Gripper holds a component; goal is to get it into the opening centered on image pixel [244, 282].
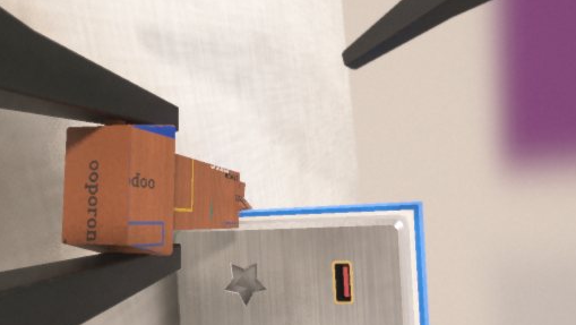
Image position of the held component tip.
(233, 201)
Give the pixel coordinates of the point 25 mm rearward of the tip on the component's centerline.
(197, 197)
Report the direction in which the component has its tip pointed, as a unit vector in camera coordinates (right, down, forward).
[0.19, 0.06, 0.98]
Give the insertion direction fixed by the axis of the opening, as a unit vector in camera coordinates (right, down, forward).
[0.26, -0.02, 0.97]
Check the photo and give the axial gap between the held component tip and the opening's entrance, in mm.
12.2
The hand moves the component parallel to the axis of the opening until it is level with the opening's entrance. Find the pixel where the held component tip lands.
(249, 200)
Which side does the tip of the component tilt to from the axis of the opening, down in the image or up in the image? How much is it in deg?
3° down
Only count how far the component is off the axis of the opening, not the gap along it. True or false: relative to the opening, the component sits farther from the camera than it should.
False
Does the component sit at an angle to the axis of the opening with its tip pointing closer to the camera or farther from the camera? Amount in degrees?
6° farther
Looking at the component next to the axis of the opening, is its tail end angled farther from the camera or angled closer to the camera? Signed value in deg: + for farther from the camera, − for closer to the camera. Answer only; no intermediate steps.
-6
